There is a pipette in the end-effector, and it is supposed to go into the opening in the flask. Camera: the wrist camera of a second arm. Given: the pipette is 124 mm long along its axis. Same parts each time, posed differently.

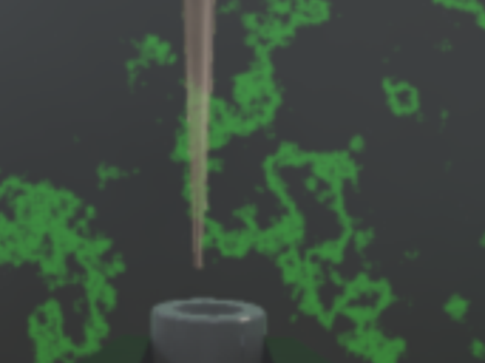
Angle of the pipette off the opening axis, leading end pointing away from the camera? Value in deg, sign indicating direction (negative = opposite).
-2.8

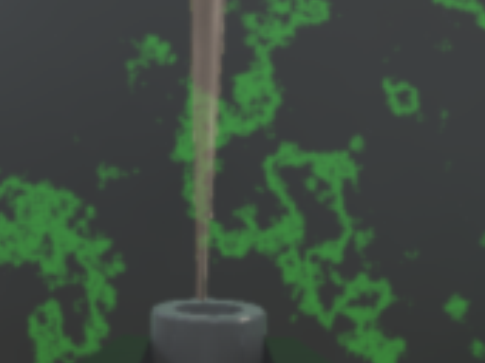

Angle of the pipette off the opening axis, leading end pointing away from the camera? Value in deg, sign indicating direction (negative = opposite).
0.0

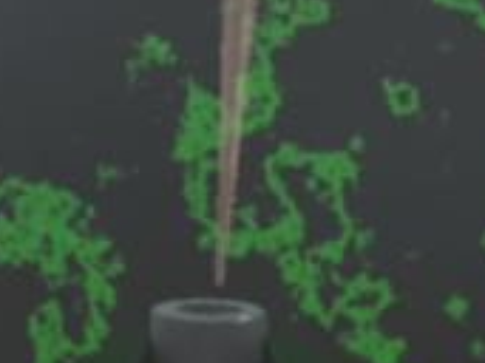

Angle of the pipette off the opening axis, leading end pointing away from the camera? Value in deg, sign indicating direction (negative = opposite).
-5.2

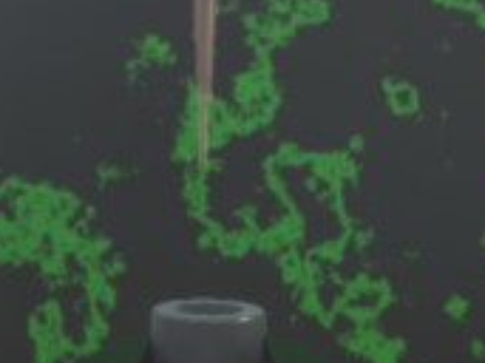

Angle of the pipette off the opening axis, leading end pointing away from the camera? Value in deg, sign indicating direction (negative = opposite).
-0.1

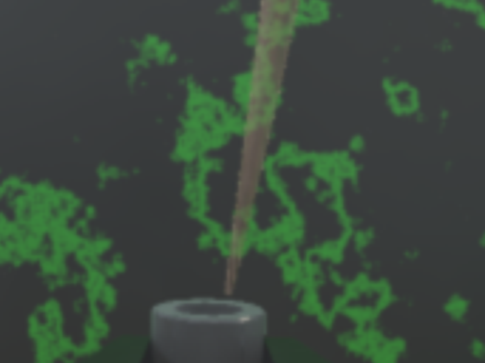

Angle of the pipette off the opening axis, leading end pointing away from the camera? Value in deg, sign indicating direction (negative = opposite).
12.1
